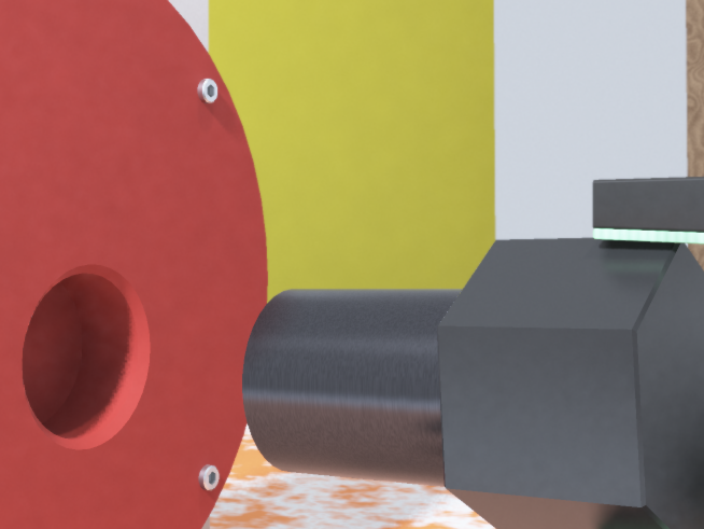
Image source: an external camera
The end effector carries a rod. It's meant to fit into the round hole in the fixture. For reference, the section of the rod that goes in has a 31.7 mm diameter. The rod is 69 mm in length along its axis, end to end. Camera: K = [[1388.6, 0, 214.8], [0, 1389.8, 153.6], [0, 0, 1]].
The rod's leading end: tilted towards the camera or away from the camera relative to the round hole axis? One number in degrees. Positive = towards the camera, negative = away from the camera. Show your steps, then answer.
Leading end at (295, 379)
50 mm back along its center line: (566, 392)
If it were straight, that would be at (562, 409)
The difference has a component of 2.7 px away from the camera
At about 2.8 px/mm, that's 2.7 / 2.8 = 1.0 mm
Its back end leans asin(1.0 / 50) = 1° that way, so its leading end points towards the camera
=> 1
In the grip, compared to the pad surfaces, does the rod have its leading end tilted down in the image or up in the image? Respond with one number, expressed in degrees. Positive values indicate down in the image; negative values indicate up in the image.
3
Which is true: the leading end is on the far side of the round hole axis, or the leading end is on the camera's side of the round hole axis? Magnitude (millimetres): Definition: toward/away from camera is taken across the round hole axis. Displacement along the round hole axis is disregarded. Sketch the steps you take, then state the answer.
Leading end at (295, 379), round hole at (89, 356)
Gap along the axis ≈ 50.4 mm
Pushed straight in, it lands at (88, 356)
Its miss has a component of 0.9 px towards the camera
Scale that way ≈ 3.5 px/mm
Offset = 0.9 / 3.5 = 0.3 mm
=> Camera's side, 0.3 mm
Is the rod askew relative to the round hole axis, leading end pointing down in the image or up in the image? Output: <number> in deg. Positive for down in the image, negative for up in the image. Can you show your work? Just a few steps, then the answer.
Leading end at (295, 379)
50 mm back along its center line: (566, 392)
If it were straight, that would be at (562, 409)
The difference has a component of 16.8 px up in the image
At about 6.62 px/mm, that's 16.8 / 6.62 = 2.5 mm
Its back end leans asin(2.5 / 50) = 3° that way, so its leading end points down in the image
=> 3
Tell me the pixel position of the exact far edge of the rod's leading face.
(343, 384)
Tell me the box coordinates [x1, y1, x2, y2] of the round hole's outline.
[29, 273, 143, 440]
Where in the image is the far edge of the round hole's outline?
(143, 362)
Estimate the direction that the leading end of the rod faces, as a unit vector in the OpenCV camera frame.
[-0.80, 0.06, 0.60]
